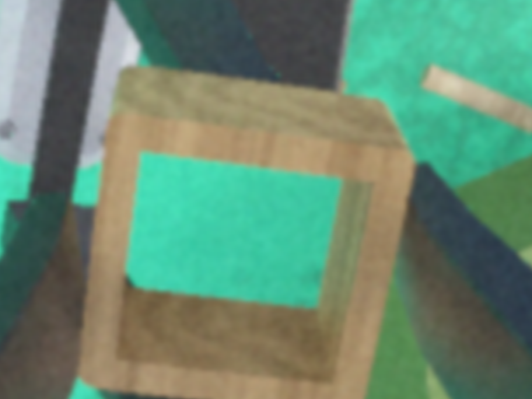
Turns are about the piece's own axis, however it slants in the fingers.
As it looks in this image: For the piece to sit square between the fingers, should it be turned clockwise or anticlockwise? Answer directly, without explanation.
anticlockwise

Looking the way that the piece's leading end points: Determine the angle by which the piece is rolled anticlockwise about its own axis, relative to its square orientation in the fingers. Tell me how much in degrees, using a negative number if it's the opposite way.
-13

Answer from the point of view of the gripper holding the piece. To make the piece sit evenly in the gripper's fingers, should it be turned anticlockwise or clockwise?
anticlockwise
